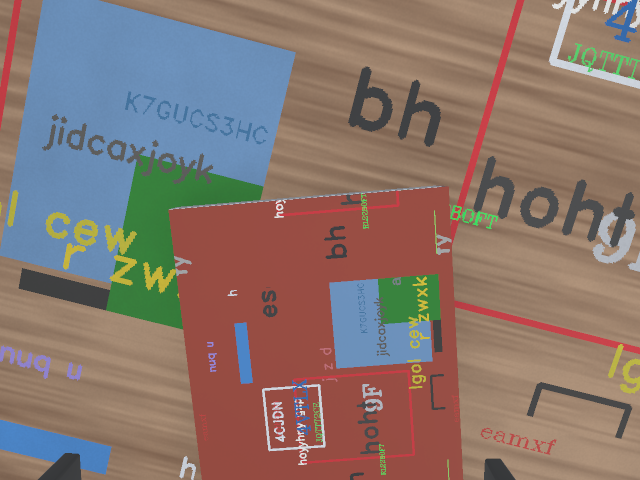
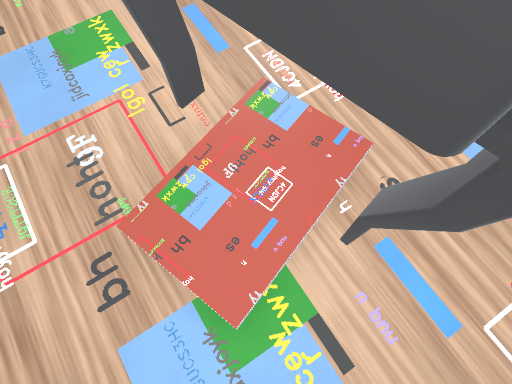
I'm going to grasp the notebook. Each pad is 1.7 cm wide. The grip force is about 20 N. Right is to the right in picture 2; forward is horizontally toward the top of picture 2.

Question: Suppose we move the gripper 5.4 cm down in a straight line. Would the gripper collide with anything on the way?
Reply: Yes.
